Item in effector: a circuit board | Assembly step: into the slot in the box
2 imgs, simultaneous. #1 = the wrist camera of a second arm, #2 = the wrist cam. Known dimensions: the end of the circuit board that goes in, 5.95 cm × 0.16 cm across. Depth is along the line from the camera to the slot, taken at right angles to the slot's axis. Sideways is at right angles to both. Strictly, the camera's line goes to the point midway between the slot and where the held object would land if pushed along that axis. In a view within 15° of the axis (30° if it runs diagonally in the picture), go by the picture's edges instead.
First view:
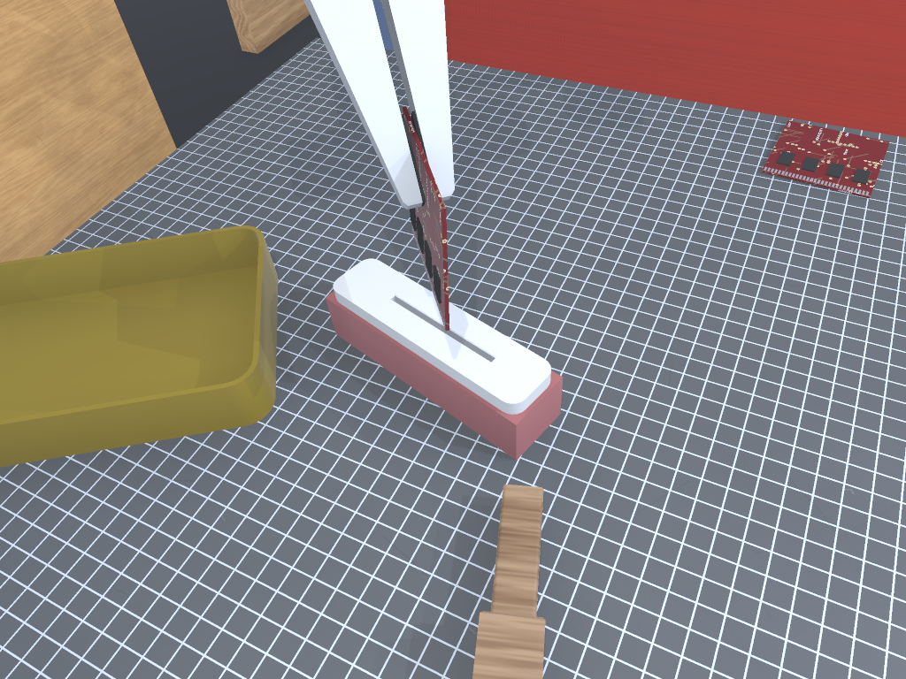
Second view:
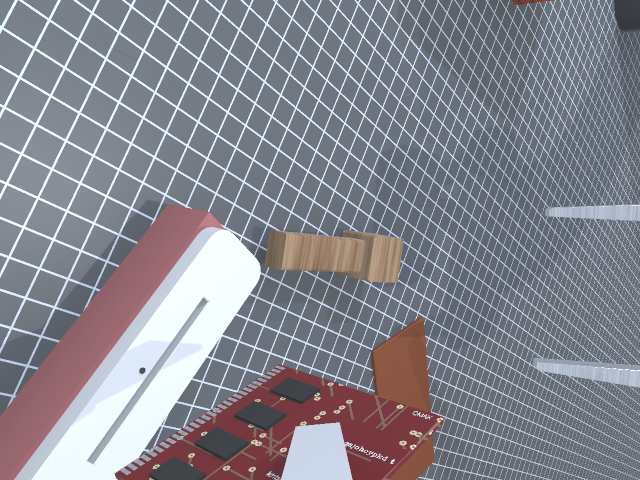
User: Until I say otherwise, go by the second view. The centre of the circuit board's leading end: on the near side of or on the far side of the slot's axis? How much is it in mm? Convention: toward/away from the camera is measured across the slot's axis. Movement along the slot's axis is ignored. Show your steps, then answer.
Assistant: The second view: leading end at (206, 414), slot at (151, 377)
The first view: leading end at (429, 277), slot at (440, 326)
Let g be the gap along the axis, d the offset away from the second view's camera, and s the offset downward in the second view
s ≈ 1.3 mm
In the second view it looks 18.9 mm out along the axis: 0.6 g + 0.8 d = 18.9
In the first view it looks 20.5 mm out along the axis: 0.68 g - 0.52 d + 0.51 s = 20.5
Solving: g = 30.0 mm, d = 1.1 mm
So: far side, 1.1 mm

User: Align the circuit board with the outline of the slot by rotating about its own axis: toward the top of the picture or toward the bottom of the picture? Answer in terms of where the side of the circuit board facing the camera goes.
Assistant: down

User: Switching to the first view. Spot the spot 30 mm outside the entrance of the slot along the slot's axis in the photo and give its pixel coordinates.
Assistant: (434, 276)

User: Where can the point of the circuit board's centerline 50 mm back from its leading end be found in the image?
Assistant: (423, 178)

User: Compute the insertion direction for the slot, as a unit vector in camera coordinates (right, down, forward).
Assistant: [0.07, 0.66, 0.74]

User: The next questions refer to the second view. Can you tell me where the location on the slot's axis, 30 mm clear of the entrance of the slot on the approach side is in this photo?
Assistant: (205, 408)

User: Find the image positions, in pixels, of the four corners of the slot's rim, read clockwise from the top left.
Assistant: (203, 297), (208, 302), (93, 464), (87, 461)

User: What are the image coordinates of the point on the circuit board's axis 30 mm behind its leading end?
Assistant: (279, 447)

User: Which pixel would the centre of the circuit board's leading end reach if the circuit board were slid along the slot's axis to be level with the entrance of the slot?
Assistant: (152, 382)

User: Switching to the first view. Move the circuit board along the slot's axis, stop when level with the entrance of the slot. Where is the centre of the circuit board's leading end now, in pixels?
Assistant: (436, 327)

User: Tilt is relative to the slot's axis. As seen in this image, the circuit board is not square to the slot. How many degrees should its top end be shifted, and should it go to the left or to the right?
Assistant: 3 degrees, to the left
